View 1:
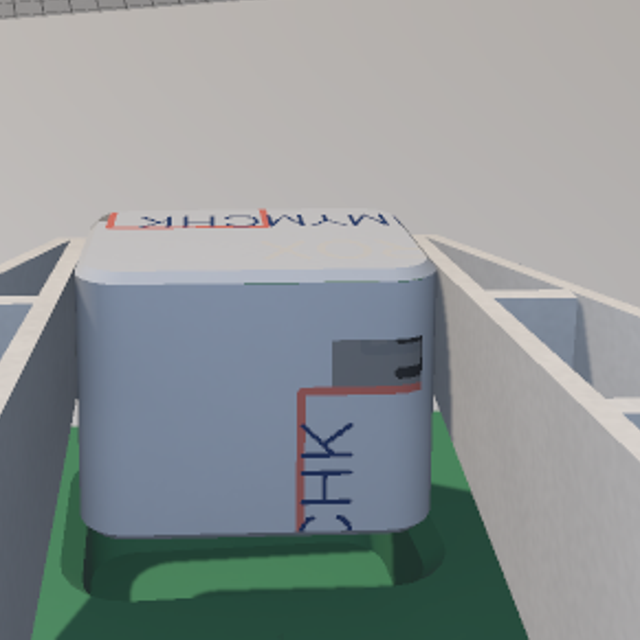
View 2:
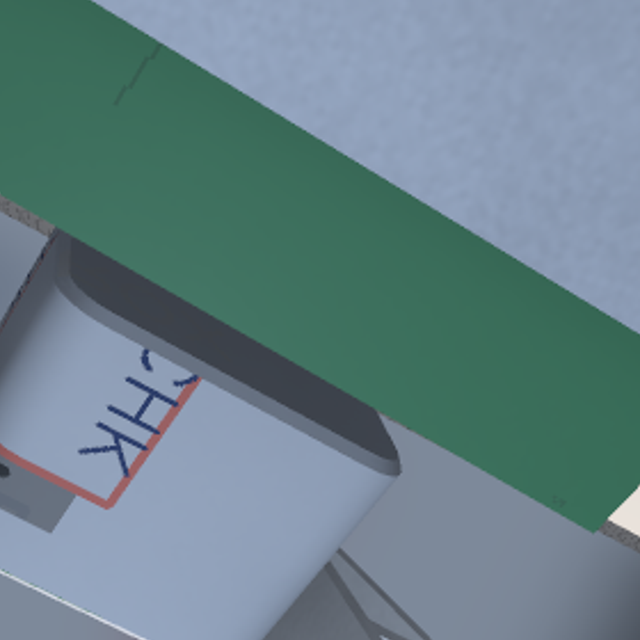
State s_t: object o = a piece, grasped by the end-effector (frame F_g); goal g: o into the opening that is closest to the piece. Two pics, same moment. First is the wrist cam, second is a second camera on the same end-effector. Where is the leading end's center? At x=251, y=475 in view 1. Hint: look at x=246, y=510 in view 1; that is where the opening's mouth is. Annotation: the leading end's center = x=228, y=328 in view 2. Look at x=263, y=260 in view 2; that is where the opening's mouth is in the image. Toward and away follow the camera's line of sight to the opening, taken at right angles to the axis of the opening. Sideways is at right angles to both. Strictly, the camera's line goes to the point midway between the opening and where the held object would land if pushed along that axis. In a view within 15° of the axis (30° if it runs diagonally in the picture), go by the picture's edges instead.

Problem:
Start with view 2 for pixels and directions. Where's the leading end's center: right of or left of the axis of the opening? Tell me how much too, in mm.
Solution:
right, 0.8 mm
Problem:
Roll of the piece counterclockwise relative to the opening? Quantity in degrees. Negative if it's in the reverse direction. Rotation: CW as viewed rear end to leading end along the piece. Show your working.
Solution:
Across its leading end, its midline runs from x=71, y=242 to x=376, y=410
Matched to the opening, that would run from x=71, y=239 to x=378, y=414
So it's rolled about 3° clockwise
Answer: -3
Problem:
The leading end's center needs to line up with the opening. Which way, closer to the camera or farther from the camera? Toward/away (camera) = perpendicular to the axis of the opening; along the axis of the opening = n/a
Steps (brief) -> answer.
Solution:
View 2: leading end at x=228, y=328, opening at x=263, y=260
View 1: leading end at x=251, y=475, opening at x=246, y=510
Let g be the gap along the axis, d the offset away from view 2's camera, and s the offset to the right in view 2
s ≈ 0.8 mm
In view 2 it looks 6.2 mm out along the axis: 0.98 g - 0.2 d = 6.2
In view 1 it looks 3.2 mm out along the axis: 0.87 g + 0.46 d - 0.17 s = 3.2
Solving: g = 5.6 mm, d = -3.4 mm
Answer: farther
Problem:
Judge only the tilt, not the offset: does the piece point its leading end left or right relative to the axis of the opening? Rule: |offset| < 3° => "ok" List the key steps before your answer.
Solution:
Leading end at x=228, y=328
20 mm back along its center line: x=106, y=505
If it were straight, that would be at x=106, y=505
The difference has a component of 0.0 px left
At about 11.03 px/mm, that's 0.0 / 11.03 = 0.0 mm
Its rear end leans asin(0.0 / 20) = 0° that way
Answer: ok
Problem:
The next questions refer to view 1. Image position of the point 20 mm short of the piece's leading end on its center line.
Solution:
x=251, y=280
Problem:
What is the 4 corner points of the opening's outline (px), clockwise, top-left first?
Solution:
x=91, y=460, x=376, y=447, x=436, y=570, x=78, y=590
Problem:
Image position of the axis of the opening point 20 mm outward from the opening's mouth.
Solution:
x=246, y=323
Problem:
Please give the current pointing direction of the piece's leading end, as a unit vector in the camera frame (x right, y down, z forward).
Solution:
[0.00, 0.99, 0.15]
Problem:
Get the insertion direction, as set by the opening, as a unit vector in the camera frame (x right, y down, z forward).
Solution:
[0.00, 0.99, 0.15]
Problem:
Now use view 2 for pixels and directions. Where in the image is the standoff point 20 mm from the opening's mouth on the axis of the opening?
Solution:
x=139, y=441
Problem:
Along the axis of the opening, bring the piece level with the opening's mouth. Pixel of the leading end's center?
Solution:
x=267, y=272
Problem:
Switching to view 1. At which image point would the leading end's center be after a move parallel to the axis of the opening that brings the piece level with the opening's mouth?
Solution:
x=251, y=528
